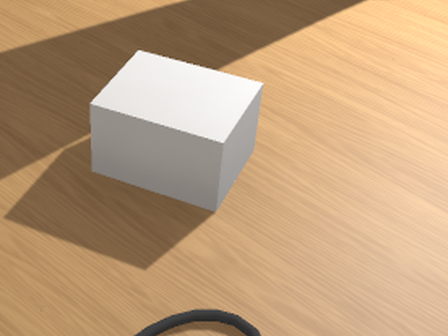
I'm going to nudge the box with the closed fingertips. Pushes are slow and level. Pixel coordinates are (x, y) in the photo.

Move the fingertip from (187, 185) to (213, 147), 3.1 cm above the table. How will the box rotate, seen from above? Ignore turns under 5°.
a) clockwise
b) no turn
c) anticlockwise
c
